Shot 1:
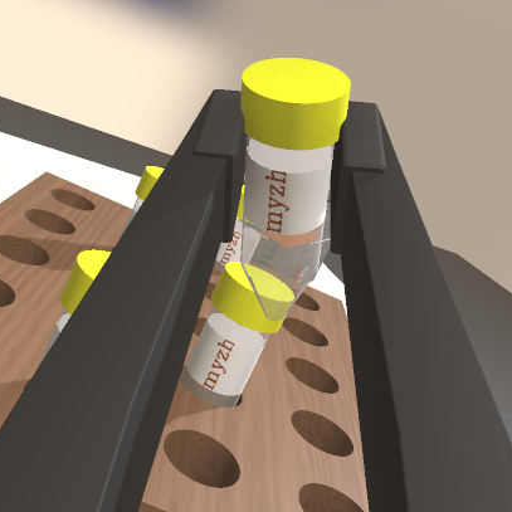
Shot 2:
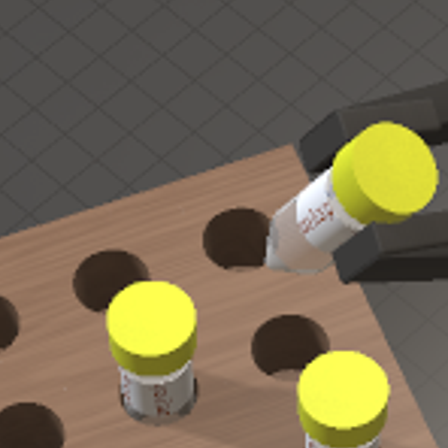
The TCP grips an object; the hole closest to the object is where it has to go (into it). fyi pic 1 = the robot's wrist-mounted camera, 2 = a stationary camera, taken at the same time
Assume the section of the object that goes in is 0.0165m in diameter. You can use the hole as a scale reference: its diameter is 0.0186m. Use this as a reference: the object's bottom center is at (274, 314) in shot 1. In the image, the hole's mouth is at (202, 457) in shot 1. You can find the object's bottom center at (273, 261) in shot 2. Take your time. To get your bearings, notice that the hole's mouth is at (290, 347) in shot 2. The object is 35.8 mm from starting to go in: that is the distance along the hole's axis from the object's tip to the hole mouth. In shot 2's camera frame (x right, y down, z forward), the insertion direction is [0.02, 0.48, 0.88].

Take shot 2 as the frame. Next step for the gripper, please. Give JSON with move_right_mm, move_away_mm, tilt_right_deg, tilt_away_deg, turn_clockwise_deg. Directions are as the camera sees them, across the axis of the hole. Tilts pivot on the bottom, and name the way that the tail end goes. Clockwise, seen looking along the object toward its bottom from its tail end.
{"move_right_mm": 3.4, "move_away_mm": -0.3, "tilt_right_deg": -27, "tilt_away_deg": 13, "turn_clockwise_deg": 0}
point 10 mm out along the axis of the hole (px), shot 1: (220, 419)
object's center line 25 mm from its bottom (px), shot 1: (283, 222)
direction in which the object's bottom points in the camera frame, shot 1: [-0.06, 0.87, 0.48]
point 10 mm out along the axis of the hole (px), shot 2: (289, 324)
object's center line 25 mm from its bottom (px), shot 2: (324, 222)
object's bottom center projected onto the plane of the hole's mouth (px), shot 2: (275, 346)
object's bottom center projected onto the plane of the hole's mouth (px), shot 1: (208, 451)
